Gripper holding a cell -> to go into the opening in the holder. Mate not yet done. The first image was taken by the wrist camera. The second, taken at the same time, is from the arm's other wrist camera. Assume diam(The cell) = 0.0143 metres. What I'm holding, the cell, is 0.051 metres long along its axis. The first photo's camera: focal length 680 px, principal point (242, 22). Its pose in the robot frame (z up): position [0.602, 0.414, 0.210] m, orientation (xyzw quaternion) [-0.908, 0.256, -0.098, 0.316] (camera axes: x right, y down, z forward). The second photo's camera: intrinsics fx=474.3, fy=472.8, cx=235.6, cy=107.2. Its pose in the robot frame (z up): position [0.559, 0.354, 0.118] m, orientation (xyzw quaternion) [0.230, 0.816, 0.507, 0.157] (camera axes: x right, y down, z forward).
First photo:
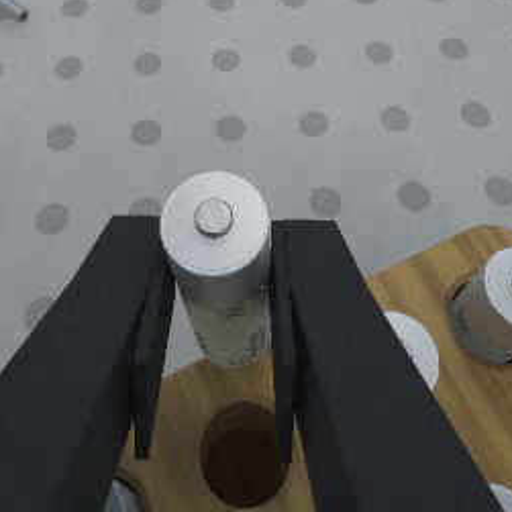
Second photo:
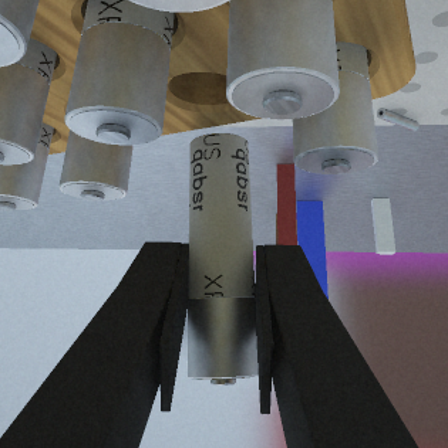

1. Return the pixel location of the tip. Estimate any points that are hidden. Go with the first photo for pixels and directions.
(233, 327)
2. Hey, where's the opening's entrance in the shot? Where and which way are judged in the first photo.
(245, 451)
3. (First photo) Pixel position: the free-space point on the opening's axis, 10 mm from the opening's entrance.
(246, 443)
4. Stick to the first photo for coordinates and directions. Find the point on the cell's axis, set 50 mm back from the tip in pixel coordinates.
(214, 220)
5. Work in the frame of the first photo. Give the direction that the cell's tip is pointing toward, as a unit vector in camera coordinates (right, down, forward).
[0.04, 0.63, 0.78]
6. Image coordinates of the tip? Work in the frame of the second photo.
(219, 143)
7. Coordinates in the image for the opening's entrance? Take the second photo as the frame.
(205, 94)
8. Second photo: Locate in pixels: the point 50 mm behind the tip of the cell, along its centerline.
(223, 377)
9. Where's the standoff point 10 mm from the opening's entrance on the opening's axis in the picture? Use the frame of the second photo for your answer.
(203, 138)
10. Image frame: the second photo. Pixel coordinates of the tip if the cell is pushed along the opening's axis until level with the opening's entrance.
(219, 130)
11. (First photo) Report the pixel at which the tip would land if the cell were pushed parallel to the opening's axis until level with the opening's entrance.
(233, 331)
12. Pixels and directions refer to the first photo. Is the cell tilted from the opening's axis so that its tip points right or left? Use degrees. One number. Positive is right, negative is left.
3
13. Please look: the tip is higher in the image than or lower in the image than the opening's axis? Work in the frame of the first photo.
Higher
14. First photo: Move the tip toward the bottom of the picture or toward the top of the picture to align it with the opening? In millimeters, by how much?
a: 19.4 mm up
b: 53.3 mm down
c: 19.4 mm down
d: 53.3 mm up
c
